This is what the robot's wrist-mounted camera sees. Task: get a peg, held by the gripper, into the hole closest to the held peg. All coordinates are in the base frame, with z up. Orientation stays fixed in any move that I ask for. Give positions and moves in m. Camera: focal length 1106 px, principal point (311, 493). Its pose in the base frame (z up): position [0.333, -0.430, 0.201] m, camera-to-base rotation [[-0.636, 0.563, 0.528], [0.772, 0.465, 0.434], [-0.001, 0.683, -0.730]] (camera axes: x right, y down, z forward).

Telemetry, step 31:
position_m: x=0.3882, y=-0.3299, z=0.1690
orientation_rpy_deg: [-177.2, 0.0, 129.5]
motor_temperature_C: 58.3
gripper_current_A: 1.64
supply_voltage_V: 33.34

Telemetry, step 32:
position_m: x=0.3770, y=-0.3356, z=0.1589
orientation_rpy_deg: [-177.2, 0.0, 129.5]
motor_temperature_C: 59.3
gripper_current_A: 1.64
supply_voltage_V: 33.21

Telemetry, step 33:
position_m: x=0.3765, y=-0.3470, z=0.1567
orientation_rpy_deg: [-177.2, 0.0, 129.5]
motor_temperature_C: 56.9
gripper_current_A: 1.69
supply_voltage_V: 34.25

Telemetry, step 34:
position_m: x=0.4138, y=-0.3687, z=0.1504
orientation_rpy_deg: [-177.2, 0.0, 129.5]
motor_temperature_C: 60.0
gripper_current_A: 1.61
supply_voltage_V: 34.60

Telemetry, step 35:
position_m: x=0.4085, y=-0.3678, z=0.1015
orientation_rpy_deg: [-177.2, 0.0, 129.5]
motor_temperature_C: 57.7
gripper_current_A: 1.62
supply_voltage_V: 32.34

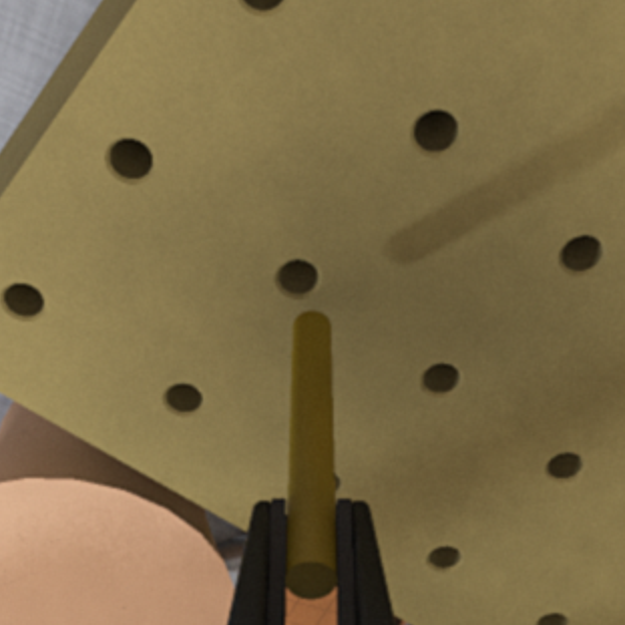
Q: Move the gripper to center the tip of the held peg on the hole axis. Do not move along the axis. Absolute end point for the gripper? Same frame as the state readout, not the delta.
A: x=0.4071, y=-0.3718, z=0.1015
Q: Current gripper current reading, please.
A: 1.62 A
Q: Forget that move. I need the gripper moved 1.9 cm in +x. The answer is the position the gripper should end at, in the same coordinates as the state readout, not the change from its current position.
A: x=0.4275, y=-0.3678, z=0.1015
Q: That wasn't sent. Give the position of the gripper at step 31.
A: x=0.3882, y=-0.3299, z=0.1690
